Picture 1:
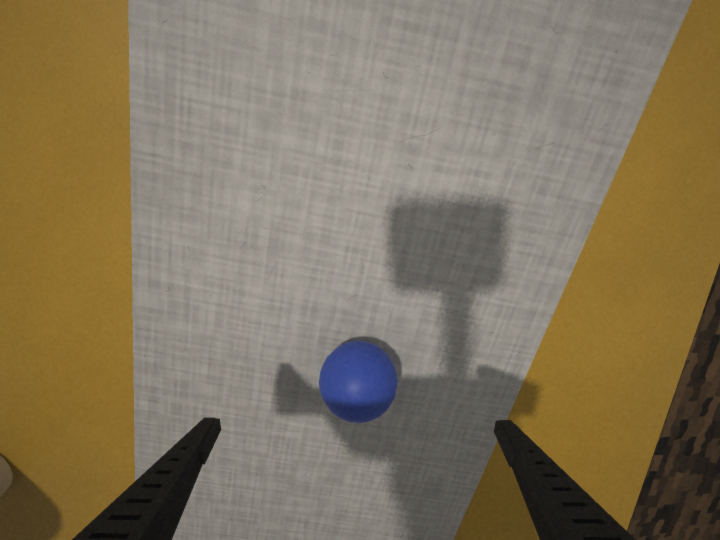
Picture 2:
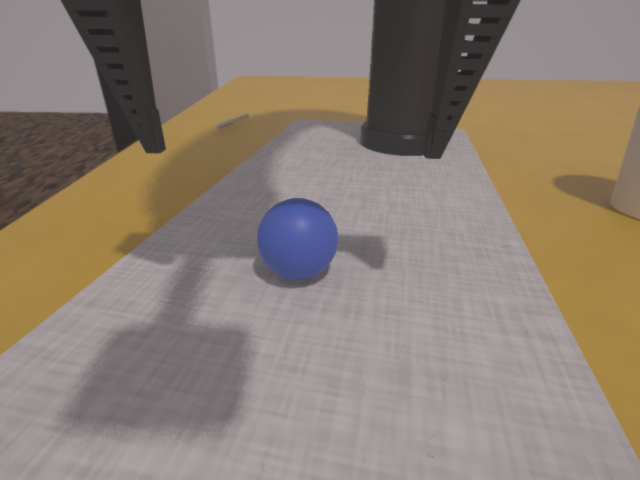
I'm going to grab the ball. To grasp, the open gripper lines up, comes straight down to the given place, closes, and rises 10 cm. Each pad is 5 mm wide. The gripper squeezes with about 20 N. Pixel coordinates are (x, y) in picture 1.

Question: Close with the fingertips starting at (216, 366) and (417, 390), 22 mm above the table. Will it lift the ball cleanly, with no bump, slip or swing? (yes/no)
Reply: yes
